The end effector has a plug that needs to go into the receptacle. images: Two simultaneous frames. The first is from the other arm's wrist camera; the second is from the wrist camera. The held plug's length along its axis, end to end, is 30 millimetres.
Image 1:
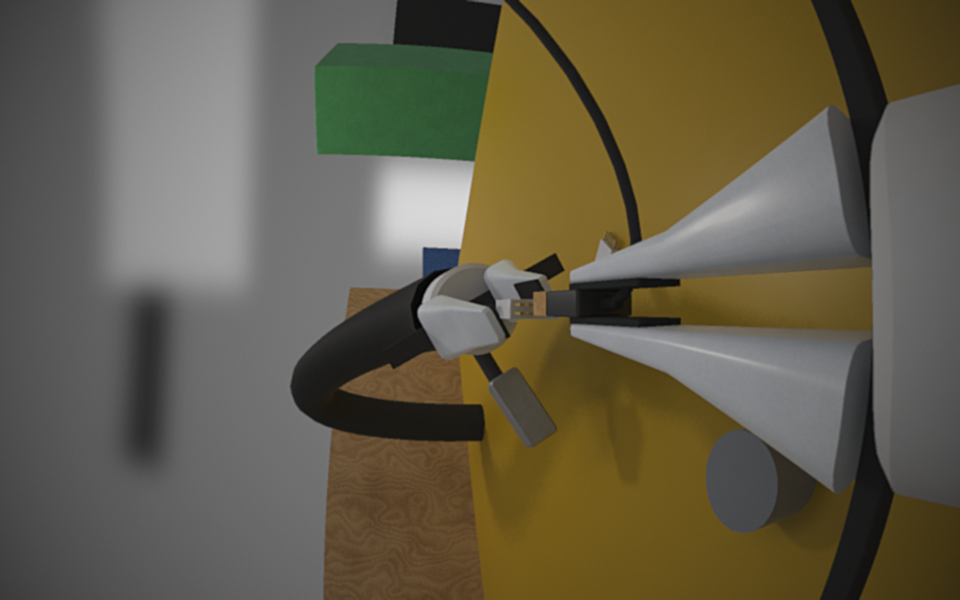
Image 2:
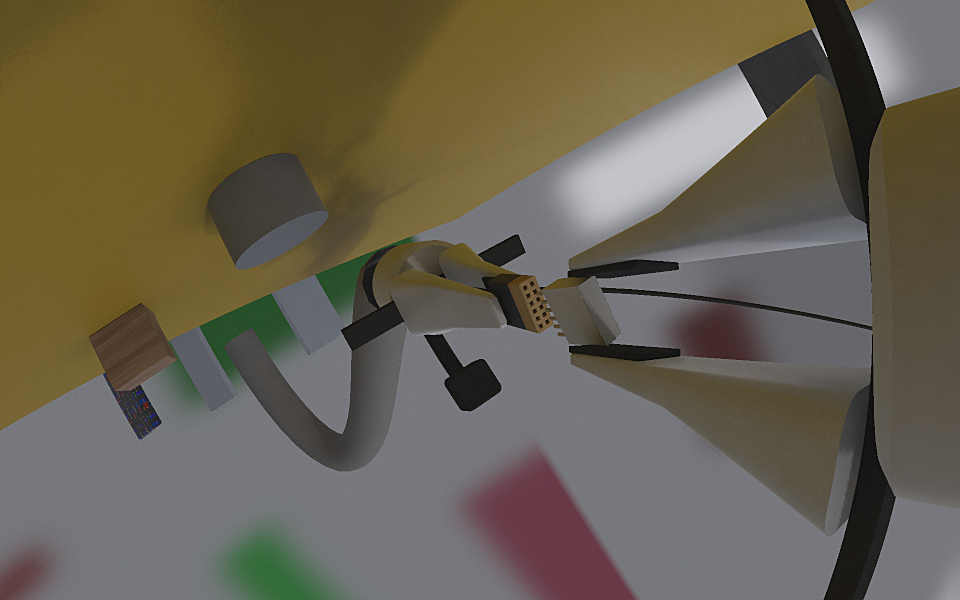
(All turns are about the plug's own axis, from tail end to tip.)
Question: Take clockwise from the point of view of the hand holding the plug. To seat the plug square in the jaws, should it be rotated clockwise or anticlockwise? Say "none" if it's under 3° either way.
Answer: clockwise

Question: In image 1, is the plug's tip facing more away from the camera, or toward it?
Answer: toward

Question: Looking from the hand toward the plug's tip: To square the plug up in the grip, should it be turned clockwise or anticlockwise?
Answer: clockwise

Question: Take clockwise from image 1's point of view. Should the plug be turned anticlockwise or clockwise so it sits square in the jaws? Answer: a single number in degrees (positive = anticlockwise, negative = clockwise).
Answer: 30

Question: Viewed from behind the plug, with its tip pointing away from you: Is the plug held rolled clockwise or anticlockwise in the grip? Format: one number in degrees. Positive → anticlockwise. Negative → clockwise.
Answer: 30
